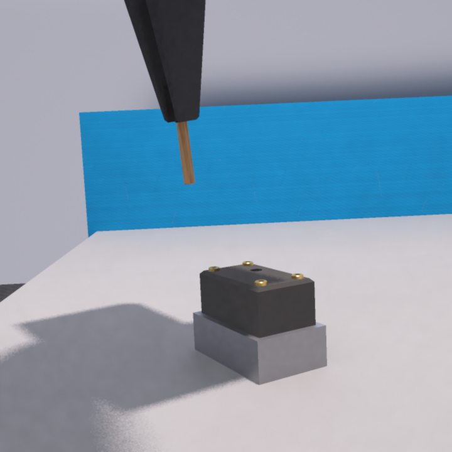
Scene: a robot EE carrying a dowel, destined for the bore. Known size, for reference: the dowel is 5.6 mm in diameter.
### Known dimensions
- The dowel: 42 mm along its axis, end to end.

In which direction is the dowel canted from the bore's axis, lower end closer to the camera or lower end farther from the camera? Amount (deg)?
Closer, 8°
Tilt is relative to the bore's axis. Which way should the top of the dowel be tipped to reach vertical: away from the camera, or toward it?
toward
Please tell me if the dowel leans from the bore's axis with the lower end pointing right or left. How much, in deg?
Right, 5°
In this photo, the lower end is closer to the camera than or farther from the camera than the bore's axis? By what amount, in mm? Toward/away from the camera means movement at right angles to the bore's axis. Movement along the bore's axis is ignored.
Can't tell exactly from this view: probably between 2.0 mm farther and 12.0 mm farther. A closer look or another angle would help.
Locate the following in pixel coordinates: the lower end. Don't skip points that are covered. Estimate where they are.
[189, 183]
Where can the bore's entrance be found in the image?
[256, 270]
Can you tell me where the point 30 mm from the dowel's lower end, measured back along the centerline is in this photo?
[182, 125]
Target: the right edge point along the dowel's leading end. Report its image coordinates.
[195, 183]
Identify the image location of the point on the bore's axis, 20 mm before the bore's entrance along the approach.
[254, 230]
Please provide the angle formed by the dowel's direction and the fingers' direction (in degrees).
15°
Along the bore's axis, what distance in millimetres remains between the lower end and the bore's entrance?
44.0 mm
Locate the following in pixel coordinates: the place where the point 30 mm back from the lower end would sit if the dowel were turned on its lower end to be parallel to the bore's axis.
[186, 123]
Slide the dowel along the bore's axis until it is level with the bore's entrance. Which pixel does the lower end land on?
[194, 269]
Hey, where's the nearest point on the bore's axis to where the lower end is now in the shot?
[252, 181]
